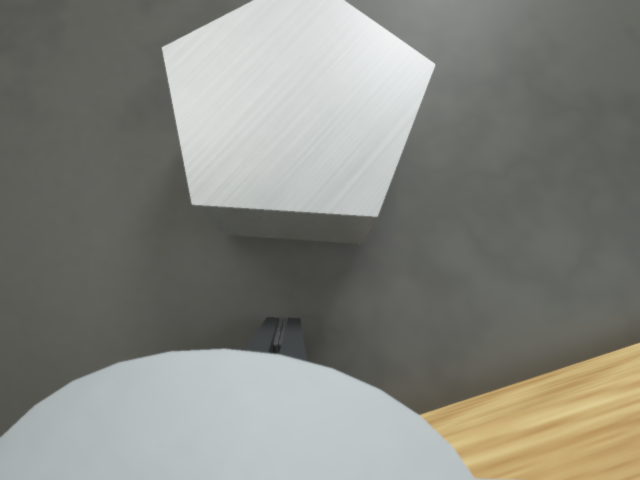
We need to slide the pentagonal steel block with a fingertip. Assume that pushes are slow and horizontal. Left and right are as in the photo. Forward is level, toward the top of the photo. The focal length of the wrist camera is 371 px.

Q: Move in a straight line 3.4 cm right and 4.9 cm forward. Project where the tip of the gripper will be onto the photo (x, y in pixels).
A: (390, 176)

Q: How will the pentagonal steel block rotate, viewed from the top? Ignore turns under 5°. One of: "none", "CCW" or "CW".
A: CCW
